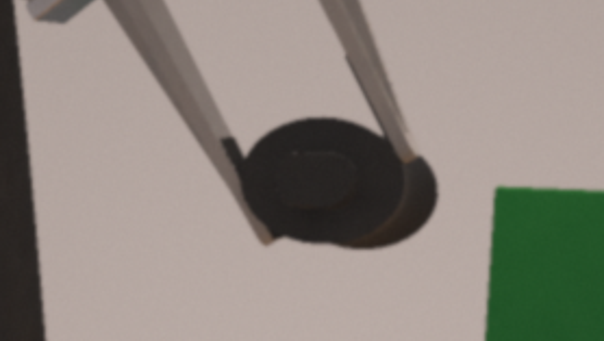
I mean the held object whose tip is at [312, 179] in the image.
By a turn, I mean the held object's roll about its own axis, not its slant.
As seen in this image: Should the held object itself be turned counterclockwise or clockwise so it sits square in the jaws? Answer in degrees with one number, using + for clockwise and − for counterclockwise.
-30.2
